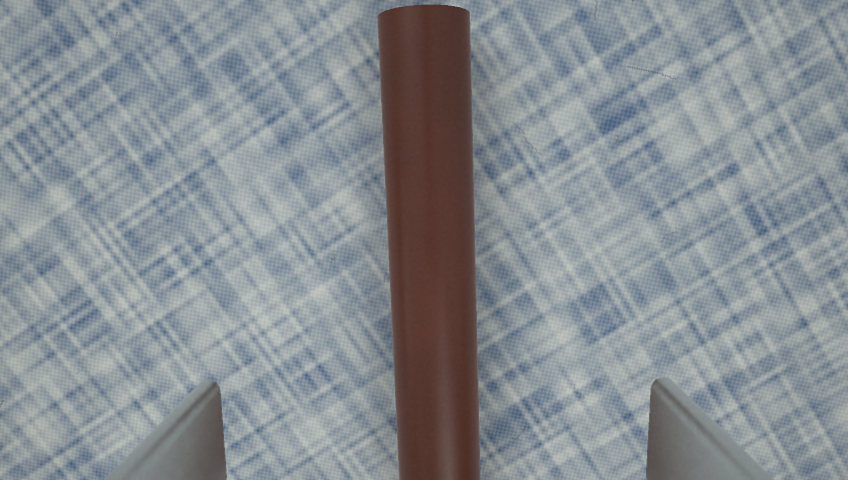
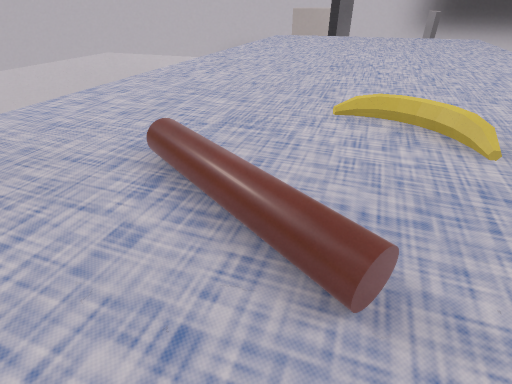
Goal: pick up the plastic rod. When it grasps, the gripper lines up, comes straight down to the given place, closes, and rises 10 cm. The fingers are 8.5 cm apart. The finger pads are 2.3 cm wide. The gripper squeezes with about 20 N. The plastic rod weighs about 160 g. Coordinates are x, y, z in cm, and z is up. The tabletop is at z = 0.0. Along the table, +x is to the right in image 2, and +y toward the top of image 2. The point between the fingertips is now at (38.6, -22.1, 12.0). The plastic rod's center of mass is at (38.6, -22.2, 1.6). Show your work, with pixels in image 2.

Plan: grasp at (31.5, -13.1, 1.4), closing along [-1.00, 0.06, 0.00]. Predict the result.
Open fingertips: (116, 133) and (208, 135)
Their height above the table: 1.4 cm
Way in: clear.
The fingers overlap it by 1.9 cm from their tips.
They only catch its edge, so the first finger pushes it aside.
Answer: A finger catches its edge, and pushes it aside.
